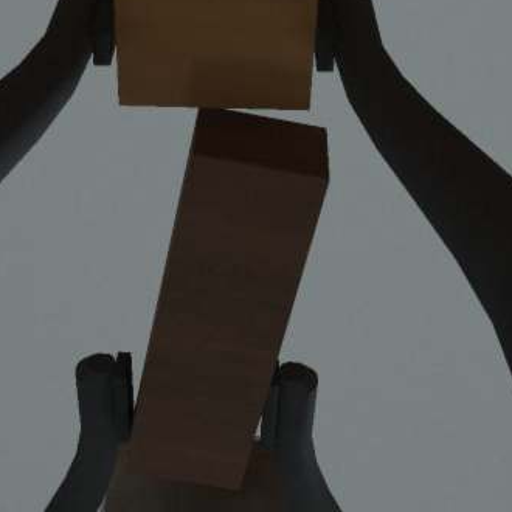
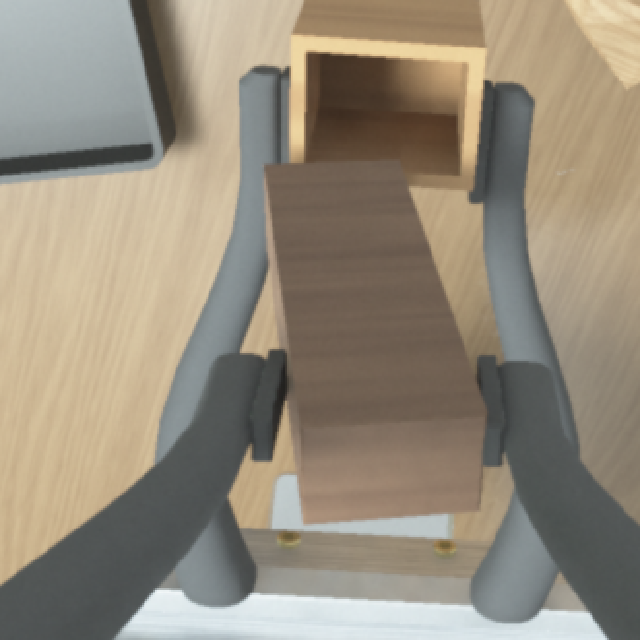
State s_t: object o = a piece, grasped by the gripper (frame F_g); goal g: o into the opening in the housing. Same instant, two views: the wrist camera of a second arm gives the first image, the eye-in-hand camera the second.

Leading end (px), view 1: [262, 139]
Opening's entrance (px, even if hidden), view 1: [217, 67]
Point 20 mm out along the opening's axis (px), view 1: [215, 169]
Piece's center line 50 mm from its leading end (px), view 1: [202, 382]
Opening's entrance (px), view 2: [385, 115]
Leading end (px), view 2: [332, 203]
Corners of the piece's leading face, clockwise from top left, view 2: [263, 163], [399, 159], [397, 241], [266, 247]
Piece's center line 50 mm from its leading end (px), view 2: [374, 387]
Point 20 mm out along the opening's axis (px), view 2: [380, 161]
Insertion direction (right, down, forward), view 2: [0.00, -0.52, 0.85]
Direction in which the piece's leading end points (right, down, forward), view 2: [-0.17, -0.58, 0.79]
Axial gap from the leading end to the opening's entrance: 4.0 mm
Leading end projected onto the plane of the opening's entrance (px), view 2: [333, 193]
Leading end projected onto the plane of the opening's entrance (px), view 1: [263, 117]

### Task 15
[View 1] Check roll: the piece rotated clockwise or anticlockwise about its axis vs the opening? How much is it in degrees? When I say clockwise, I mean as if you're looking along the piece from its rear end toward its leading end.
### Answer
Anticlockwise, 2°

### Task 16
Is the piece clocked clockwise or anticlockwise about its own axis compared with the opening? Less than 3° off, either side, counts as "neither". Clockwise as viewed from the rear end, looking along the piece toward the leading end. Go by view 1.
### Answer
neither

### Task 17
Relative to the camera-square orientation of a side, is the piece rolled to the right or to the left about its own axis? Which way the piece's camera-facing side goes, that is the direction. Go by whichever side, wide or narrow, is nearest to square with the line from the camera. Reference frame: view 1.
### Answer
Right

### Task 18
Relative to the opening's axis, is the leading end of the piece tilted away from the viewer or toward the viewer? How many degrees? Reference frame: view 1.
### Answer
Away, 4°

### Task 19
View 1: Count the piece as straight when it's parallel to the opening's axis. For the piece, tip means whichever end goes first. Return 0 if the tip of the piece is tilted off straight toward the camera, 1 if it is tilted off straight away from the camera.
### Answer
1

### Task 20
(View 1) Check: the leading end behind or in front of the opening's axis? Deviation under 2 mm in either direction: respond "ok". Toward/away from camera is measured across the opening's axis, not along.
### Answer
In front

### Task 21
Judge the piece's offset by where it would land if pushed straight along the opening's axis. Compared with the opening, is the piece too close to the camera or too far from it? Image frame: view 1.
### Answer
Too close

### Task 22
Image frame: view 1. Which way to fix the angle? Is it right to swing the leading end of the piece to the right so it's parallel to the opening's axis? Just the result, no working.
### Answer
No

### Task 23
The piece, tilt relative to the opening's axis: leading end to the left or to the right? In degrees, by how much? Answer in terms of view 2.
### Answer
Left, 10°
